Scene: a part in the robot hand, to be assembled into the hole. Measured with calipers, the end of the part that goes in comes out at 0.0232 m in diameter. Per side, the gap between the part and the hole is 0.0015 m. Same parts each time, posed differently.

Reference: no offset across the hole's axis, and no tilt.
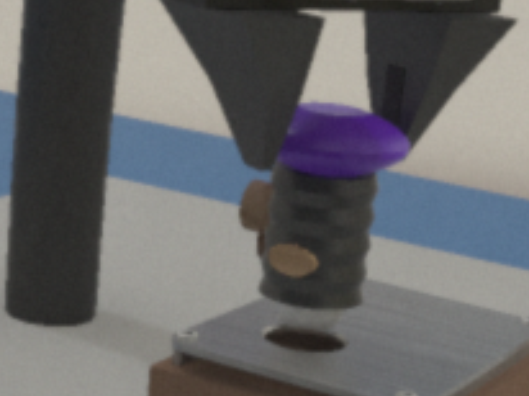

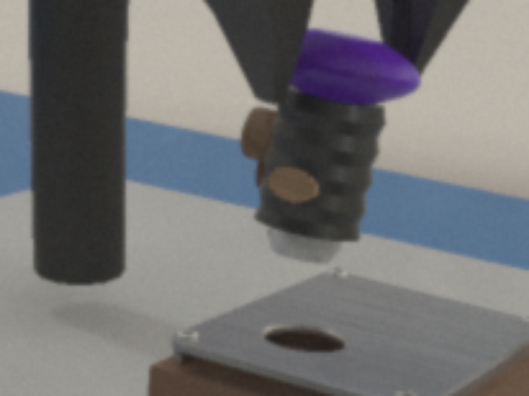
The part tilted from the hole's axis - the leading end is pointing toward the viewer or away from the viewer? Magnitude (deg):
4° toward
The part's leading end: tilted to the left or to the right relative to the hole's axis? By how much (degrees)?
5° left
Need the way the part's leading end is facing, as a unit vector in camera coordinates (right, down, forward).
[-0.19, 0.92, 0.34]
